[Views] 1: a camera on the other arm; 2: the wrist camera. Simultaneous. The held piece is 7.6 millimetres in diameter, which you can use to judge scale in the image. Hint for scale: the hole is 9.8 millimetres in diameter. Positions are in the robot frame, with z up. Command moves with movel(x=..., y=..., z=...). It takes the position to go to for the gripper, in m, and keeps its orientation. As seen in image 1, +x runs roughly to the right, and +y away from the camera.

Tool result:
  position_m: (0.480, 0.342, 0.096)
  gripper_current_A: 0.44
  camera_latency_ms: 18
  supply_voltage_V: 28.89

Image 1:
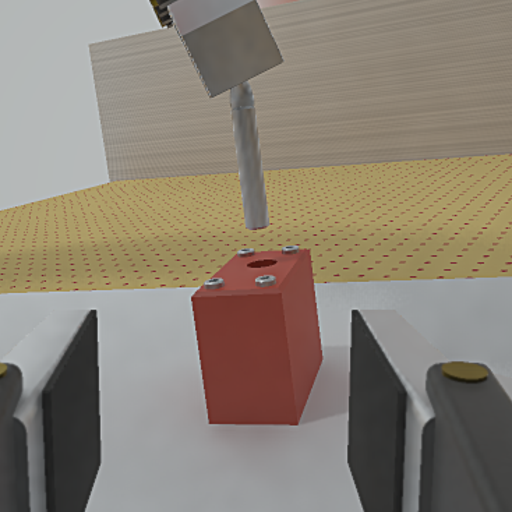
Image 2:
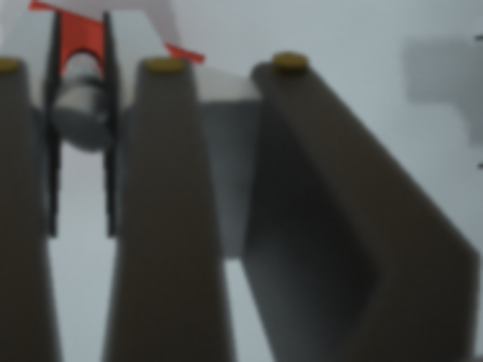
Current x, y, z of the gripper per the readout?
(0.480, 0.342, 0.096)
